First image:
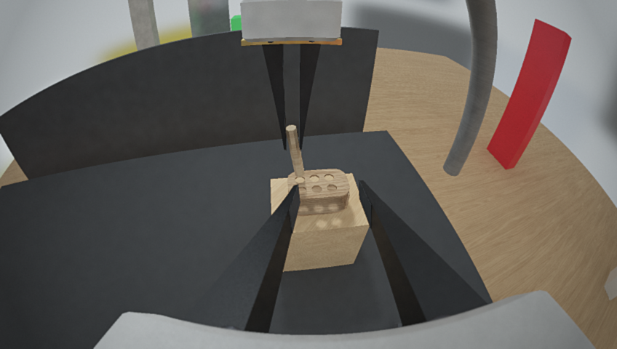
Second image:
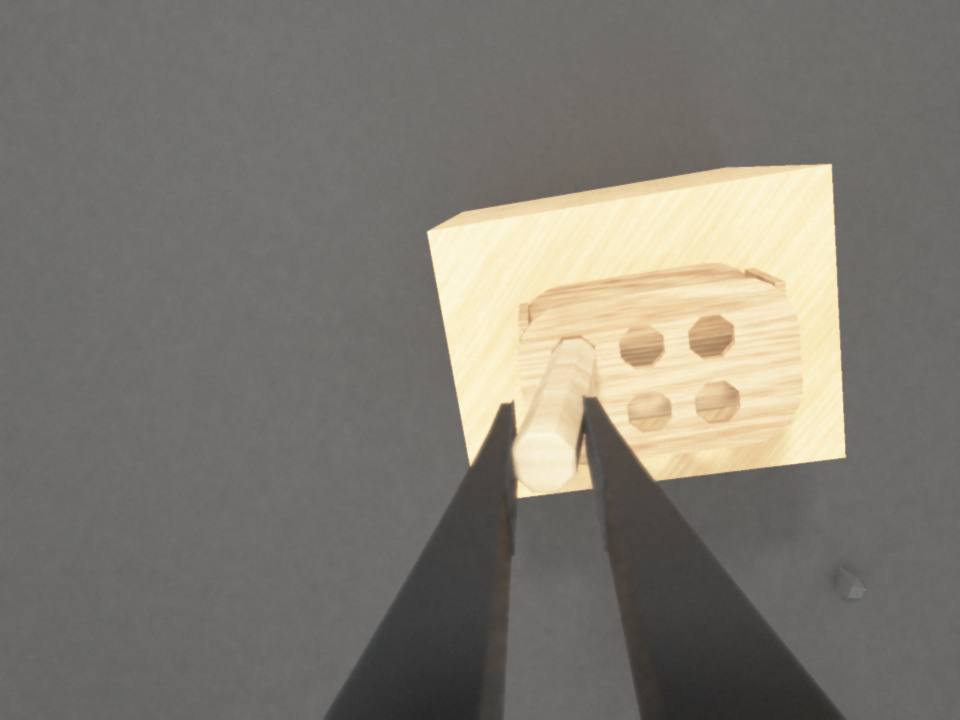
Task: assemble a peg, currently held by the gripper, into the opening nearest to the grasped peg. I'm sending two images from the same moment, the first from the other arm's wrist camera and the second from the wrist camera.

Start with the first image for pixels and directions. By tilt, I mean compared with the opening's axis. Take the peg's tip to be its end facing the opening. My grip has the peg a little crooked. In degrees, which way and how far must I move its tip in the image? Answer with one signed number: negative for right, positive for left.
8°
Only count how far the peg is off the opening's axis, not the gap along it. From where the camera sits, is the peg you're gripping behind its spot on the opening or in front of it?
Behind
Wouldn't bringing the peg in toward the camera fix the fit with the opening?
Yes
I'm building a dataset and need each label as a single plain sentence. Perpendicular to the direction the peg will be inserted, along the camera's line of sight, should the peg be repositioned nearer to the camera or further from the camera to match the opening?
It should be repositioned nearer to the camera.
